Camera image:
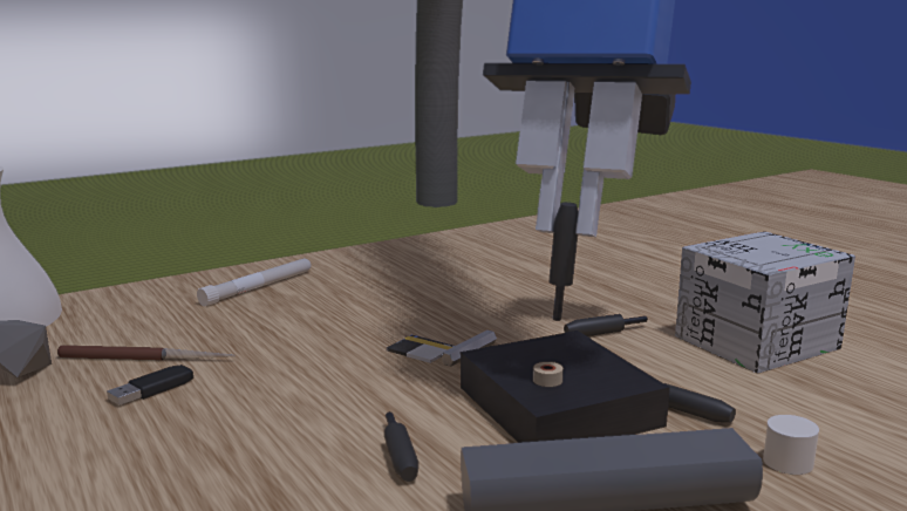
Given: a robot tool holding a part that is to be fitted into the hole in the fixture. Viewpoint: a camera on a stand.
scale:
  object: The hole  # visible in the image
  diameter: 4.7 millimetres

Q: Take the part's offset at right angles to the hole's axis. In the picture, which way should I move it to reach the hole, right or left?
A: left
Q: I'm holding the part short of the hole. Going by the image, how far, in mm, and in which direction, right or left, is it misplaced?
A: 3 mm, right
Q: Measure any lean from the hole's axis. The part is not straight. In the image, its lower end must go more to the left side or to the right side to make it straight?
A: right
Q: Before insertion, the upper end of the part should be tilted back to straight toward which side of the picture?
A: Left
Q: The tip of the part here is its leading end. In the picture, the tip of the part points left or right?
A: left
